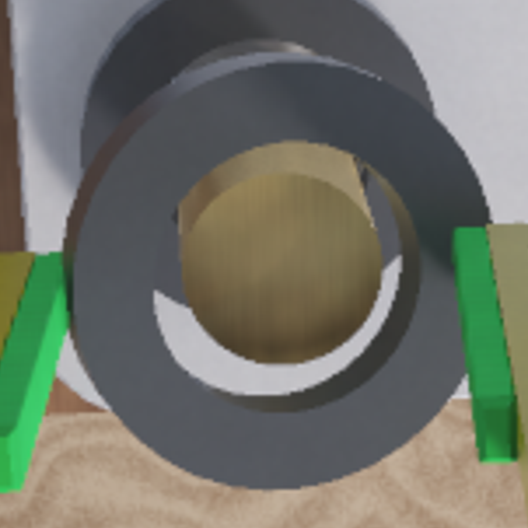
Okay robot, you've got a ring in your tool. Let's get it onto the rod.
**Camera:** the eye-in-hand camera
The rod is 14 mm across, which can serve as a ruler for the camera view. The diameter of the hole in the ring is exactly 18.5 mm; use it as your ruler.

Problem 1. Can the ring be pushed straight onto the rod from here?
Not yet. Swing the ring's tail end 12.5° to the left, pivoting on its leading end. Move the ring 2 mm further from the camera. Then slide it straight on.
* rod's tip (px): (282,270)
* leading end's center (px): (271,264)
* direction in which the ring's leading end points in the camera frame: [-0.29, -0.18, 0.94]
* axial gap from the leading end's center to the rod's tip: 4 mm
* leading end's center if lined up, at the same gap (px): (286,287)
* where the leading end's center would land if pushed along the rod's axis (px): (268,247)
